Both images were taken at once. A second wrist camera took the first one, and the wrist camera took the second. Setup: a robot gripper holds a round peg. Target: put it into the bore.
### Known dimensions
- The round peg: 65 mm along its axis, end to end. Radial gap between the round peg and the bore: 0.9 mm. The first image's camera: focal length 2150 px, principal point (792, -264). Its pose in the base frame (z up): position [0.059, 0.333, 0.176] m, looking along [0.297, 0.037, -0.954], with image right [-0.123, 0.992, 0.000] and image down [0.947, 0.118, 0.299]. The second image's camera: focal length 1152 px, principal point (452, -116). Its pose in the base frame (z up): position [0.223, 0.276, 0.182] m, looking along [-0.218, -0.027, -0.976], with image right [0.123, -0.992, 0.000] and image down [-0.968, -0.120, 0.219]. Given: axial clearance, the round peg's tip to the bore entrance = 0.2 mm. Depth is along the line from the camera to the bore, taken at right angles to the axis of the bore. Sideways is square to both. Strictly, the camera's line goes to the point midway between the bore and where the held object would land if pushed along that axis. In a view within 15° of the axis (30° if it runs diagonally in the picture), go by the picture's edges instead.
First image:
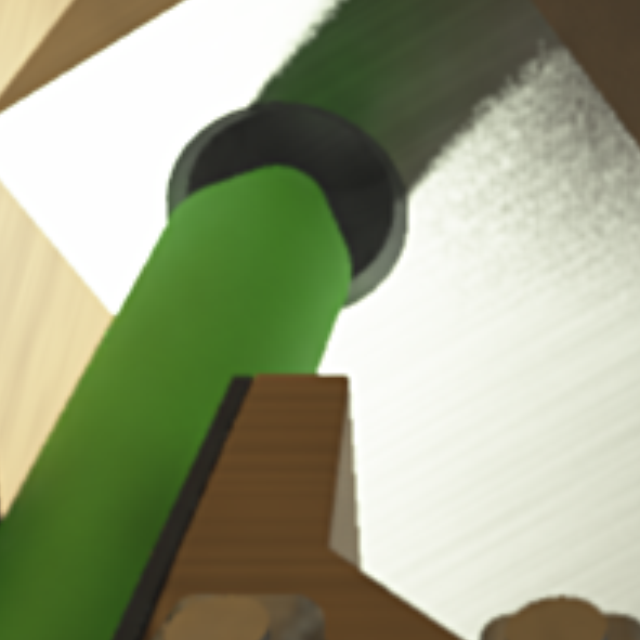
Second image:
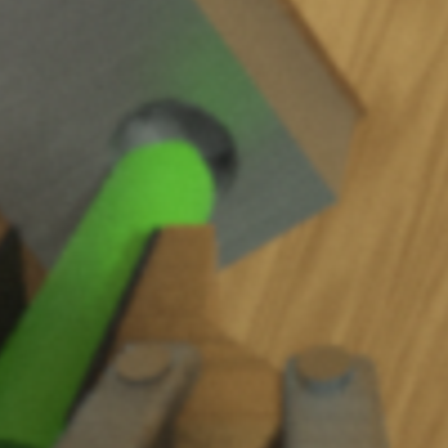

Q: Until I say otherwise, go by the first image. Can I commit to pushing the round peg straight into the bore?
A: Yes. It's lined up and straight, so guide it straight in.
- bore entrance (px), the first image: (286, 212)
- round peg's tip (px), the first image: (279, 208)
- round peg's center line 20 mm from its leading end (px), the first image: (209, 362)
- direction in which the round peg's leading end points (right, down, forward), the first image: [0.00, -0.30, 0.95]
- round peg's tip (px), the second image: (176, 163)
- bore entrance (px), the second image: (173, 160)
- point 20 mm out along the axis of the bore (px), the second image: (134, 233)
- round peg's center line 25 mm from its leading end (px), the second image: (128, 259)
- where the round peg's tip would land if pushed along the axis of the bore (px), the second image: (176, 163)
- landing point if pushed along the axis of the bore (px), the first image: (280, 206)
